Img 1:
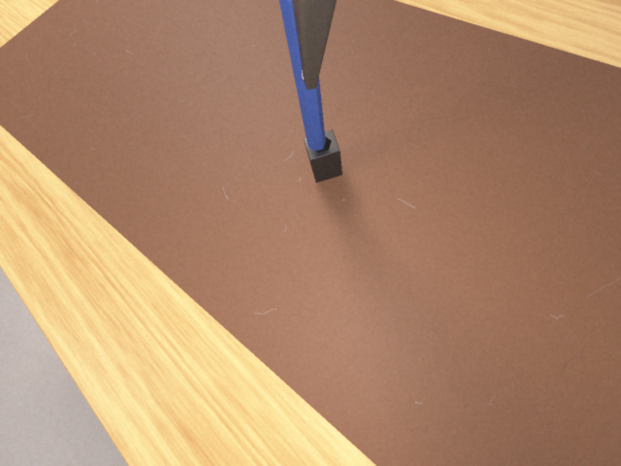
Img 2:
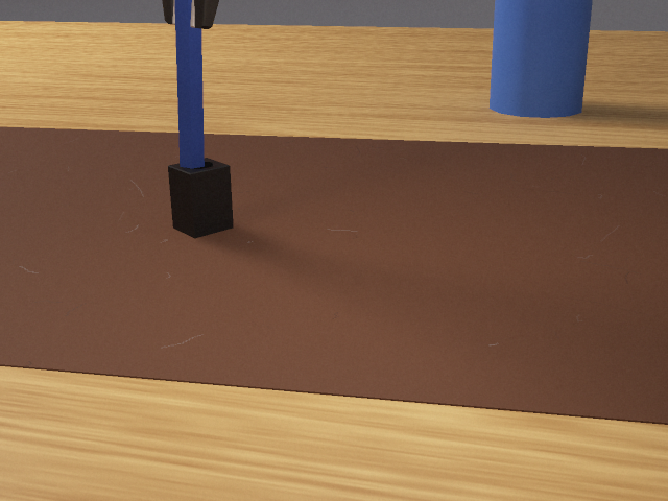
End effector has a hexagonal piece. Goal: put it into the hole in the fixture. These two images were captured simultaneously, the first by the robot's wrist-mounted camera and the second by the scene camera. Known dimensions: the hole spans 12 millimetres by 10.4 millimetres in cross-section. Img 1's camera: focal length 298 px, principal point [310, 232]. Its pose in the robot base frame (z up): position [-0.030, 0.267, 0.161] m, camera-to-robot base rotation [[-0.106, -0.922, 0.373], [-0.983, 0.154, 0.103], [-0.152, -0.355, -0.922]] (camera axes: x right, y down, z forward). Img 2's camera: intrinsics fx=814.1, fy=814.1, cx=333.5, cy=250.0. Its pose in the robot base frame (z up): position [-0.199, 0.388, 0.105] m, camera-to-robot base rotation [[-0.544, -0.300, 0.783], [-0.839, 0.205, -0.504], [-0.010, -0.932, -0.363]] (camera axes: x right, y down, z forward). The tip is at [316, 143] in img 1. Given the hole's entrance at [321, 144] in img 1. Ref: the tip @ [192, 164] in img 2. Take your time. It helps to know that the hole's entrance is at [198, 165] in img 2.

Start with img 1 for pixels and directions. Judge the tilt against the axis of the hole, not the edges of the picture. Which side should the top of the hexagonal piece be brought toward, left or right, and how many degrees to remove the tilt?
Left, 2°
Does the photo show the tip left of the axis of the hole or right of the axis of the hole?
left
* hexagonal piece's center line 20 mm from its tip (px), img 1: [313, 118]
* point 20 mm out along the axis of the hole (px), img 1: [316, 118]
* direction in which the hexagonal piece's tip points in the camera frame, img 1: [0.11, 0.33, 0.94]
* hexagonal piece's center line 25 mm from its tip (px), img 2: [190, 97]
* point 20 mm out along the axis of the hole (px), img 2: [194, 111]
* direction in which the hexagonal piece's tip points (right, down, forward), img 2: [-0.04, 0.93, 0.37]
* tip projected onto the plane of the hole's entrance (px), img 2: [192, 165]
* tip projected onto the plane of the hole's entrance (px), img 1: [316, 144]
